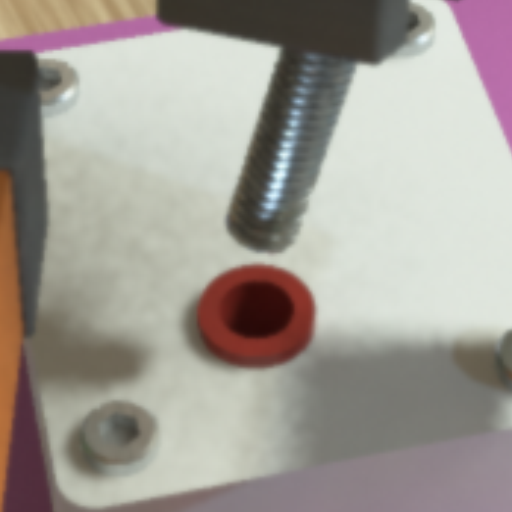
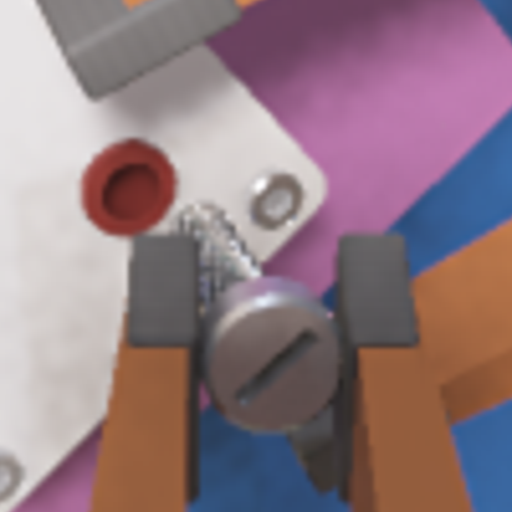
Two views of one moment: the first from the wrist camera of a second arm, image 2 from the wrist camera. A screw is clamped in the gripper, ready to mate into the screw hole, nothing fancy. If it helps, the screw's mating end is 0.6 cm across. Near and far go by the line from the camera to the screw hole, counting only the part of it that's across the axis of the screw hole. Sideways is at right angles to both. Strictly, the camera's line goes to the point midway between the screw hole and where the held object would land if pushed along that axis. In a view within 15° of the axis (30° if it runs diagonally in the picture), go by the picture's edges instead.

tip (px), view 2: (200, 230)
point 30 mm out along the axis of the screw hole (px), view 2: (263, 334)
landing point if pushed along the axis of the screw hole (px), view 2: (148, 176)
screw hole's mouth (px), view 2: (131, 192)
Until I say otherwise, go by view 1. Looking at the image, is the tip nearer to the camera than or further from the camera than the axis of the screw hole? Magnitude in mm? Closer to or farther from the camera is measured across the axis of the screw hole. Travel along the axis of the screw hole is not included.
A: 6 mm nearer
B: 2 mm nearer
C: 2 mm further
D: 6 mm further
B
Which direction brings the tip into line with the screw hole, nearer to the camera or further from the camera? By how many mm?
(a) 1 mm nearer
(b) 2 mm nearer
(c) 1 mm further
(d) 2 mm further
d
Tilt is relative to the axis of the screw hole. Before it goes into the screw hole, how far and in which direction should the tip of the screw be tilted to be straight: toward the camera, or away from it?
8° away from the camera
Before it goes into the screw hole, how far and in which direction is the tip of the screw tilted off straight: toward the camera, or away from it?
8° toward the camera
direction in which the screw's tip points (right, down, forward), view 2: [-0.17, -0.28, 0.94]
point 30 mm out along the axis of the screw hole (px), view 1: (251, 49)
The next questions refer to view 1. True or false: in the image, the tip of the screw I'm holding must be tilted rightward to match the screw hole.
True
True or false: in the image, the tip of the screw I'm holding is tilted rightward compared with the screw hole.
False
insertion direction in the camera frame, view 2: [-0.41, -0.41, 0.82]
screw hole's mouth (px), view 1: (256, 309)
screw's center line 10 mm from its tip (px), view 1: (293, 132)
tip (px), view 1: (260, 230)
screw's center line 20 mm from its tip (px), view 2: (239, 301)
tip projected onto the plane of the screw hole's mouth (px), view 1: (261, 330)
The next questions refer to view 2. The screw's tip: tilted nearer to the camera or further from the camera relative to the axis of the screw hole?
further
